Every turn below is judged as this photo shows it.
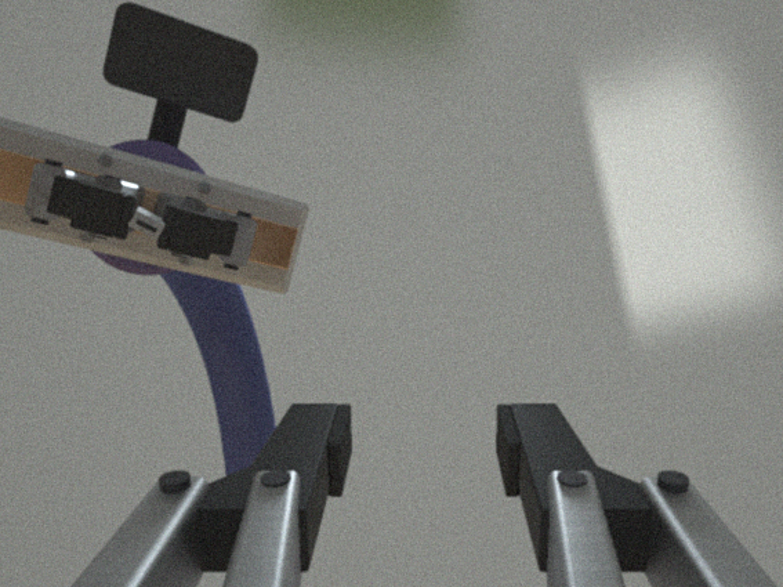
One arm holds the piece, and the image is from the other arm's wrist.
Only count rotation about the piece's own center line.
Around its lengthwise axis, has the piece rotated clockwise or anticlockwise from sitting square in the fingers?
Clockwise
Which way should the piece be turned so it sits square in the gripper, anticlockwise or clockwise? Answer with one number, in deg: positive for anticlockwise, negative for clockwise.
14
